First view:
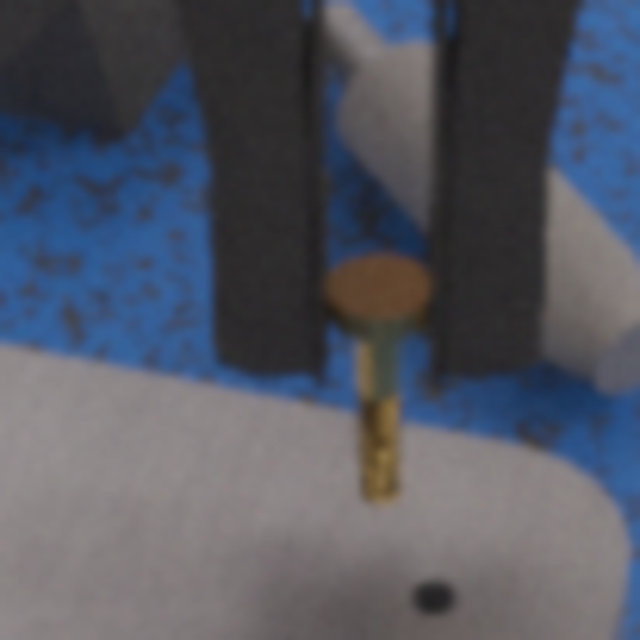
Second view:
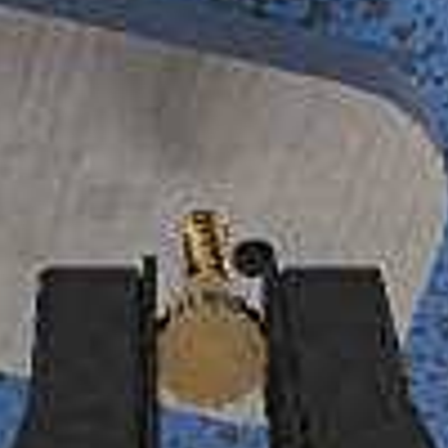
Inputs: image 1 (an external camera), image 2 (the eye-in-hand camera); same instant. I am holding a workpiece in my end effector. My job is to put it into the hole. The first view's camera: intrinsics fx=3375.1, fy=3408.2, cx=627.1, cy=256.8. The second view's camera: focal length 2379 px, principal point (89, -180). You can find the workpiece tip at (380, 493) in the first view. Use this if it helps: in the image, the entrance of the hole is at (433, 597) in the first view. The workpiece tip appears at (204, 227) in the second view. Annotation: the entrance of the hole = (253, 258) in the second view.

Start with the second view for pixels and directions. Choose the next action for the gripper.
Swing the workpiece's tail end 6.9° to the far side, pivoting on its tip. Move the workpiece 3 mm right and 6 mm to the far side. Then guide it straight in.
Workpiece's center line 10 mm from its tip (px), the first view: (379, 379)
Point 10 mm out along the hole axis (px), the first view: (435, 499)
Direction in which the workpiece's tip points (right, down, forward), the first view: [-0.04, 0.80, 0.60]
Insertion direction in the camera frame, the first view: [-0.05, 0.72, 0.69]
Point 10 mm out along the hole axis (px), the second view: (260, 341)
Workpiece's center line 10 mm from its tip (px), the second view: (208, 296)
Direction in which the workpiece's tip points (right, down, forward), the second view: [0.02, -0.28, 0.96]
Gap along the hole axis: 5 mm
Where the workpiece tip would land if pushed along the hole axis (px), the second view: (202, 192)
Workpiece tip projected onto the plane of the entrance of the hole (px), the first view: (380, 536)
